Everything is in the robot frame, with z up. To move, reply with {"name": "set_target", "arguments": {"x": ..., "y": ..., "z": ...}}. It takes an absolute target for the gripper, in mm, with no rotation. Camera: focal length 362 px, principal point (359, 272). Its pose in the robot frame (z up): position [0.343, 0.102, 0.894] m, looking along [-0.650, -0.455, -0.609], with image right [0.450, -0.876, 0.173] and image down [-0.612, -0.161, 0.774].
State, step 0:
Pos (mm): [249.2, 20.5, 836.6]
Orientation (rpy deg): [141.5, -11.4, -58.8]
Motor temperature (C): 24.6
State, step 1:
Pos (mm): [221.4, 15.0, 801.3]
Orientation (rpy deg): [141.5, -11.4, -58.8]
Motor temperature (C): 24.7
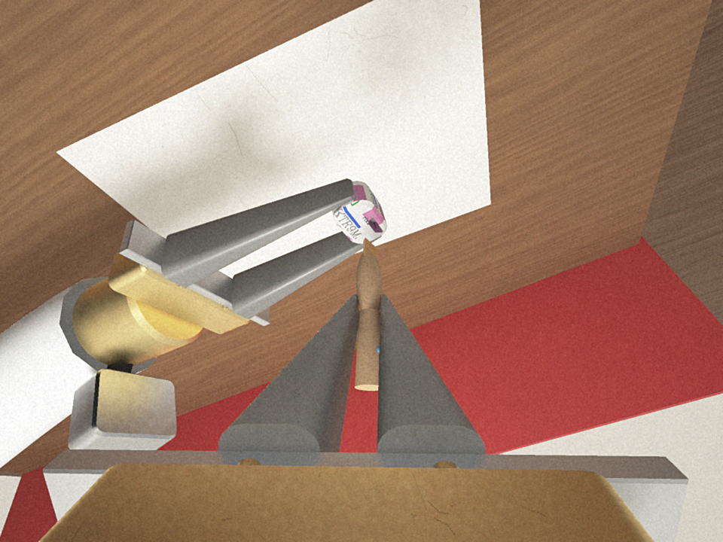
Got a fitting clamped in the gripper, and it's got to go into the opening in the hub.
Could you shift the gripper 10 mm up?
{"name": "set_target", "arguments": {"x": 221.4, "y": 15.0, "z": 811.3}}

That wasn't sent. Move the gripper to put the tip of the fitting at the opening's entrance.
{"name": "set_target", "arguments": {"x": 225.1, "y": 11.3, "z": 790.9}}
